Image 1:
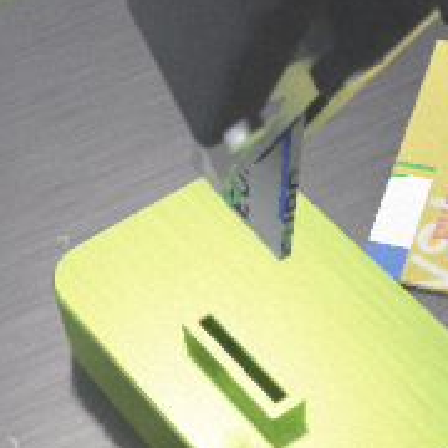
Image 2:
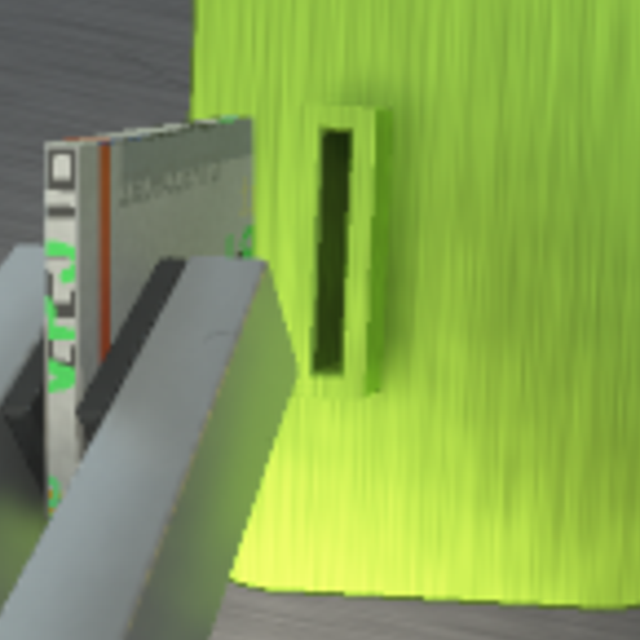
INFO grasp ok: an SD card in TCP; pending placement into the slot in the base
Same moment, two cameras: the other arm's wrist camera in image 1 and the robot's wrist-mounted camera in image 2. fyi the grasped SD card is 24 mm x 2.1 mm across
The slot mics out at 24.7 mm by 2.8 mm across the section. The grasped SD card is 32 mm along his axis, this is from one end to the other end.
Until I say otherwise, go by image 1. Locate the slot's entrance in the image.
(242, 357)
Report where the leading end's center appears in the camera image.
(240, 211)
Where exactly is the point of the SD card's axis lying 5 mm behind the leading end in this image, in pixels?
(241, 184)
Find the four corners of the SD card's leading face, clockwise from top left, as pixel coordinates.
(191, 167), (202, 162), (290, 257), (280, 263)
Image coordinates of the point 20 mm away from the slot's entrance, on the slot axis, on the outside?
(235, 271)
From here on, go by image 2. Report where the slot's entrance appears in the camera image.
(330, 252)
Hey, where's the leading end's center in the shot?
(240, 260)
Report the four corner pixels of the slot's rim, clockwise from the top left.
(322, 130), (349, 132), (339, 374), (312, 372)
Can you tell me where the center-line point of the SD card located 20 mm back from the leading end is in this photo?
(140, 302)
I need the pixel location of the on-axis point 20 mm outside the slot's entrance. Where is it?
(253, 267)
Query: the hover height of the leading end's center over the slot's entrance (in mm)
29.4
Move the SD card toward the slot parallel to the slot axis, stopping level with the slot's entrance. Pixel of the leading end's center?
(356, 240)
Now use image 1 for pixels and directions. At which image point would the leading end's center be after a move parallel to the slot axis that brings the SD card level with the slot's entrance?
(248, 346)
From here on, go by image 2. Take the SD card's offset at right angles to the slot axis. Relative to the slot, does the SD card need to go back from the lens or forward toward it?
Back from the lens, 2.8 mm.
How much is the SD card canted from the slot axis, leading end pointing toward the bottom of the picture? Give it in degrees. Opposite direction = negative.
-5
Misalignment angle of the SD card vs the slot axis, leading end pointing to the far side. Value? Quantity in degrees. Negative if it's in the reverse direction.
2
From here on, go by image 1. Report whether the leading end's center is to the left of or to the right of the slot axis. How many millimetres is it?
1.4 mm right
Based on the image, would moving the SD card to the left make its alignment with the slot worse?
No
